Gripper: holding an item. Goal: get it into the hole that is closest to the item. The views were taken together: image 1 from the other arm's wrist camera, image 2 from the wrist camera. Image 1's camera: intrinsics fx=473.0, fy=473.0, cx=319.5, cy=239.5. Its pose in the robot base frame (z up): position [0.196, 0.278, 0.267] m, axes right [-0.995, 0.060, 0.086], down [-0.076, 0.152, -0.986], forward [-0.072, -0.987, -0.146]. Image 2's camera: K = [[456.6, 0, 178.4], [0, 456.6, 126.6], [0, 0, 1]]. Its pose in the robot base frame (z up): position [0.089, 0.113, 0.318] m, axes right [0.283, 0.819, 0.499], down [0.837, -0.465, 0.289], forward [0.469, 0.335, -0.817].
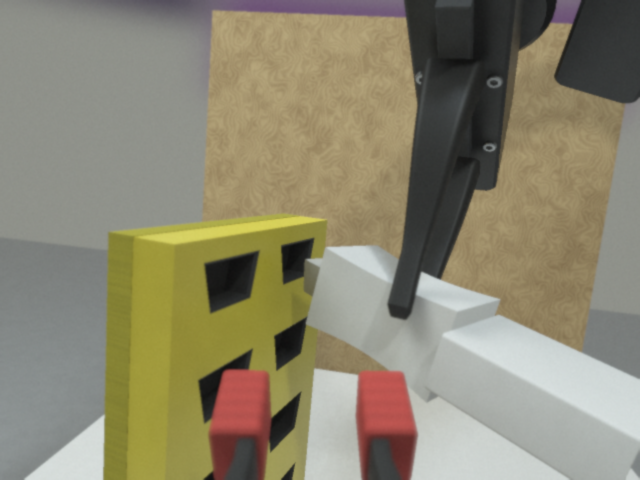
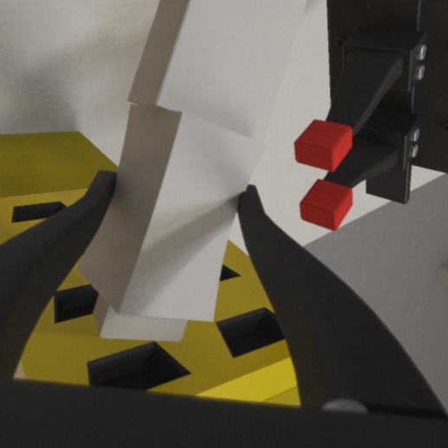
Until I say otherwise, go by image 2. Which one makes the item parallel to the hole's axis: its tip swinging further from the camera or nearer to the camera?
further
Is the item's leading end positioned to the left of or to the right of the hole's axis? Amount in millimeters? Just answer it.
left, 2 mm
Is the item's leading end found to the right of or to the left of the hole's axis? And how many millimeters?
left, 2 mm
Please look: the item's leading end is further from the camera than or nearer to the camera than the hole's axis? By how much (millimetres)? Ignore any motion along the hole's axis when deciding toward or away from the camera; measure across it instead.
further, 2 mm
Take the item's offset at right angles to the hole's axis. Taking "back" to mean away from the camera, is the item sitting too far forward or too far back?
too far back
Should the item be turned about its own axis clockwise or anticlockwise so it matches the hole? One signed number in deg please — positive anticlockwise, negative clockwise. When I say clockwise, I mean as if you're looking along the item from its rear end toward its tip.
0
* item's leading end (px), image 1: [323, 272]
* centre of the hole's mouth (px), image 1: [297, 260]
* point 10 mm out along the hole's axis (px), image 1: [323, 264]
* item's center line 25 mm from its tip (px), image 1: [380, 303]
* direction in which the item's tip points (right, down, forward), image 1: [-0.70, -0.33, 0.63]
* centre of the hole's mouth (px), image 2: [133, 370]
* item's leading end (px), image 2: [131, 328]
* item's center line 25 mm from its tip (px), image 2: [161, 233]
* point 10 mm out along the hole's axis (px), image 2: [136, 337]
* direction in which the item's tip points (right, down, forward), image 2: [-0.30, 0.95, -0.07]
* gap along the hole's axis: 10 mm
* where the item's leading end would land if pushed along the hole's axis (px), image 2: [127, 362]
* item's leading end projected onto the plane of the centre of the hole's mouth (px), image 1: [297, 268]
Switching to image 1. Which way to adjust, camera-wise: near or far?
Near.
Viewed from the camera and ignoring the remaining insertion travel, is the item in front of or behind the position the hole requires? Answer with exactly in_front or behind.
behind
